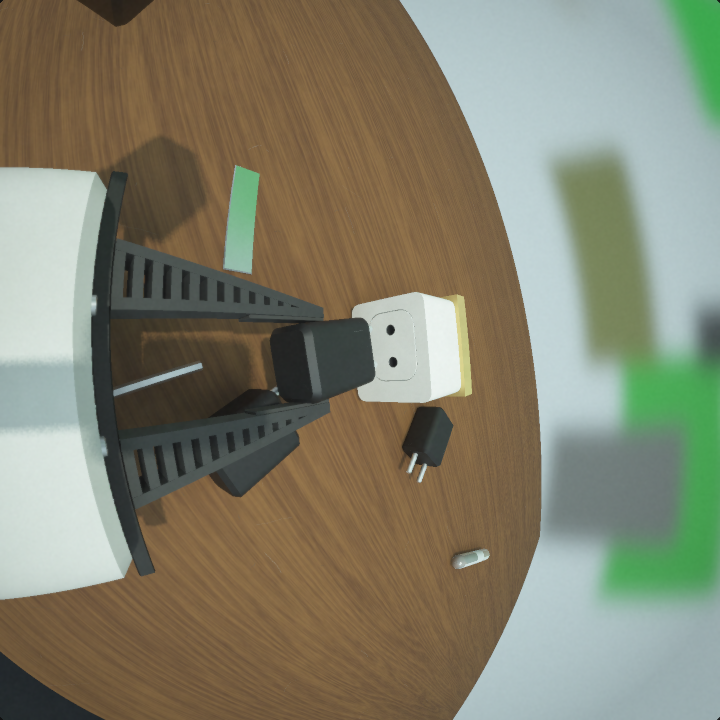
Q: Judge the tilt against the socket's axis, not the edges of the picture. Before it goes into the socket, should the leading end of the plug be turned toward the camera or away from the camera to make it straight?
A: toward
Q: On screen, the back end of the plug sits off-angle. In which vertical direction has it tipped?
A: Down
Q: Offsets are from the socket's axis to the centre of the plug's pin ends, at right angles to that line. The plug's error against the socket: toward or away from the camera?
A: Toward
